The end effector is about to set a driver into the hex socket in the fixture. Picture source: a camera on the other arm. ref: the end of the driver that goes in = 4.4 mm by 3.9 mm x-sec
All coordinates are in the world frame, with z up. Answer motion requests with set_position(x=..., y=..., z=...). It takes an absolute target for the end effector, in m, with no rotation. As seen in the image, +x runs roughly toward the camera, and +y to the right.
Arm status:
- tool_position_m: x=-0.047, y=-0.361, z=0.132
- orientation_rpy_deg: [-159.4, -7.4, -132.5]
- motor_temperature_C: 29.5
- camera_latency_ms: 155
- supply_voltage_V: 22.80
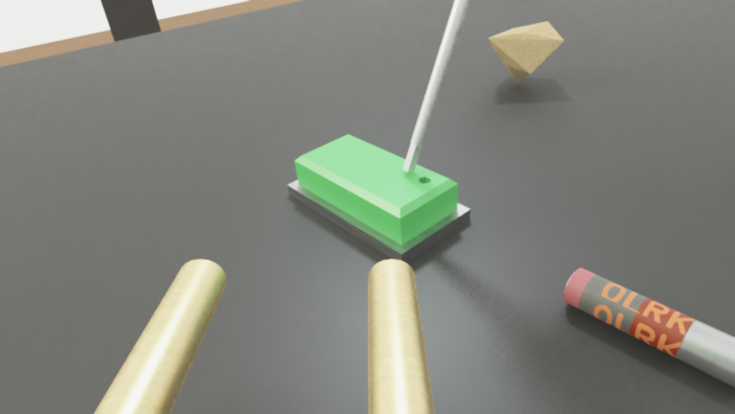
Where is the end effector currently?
x=-0.047, y=-0.361, z=0.132
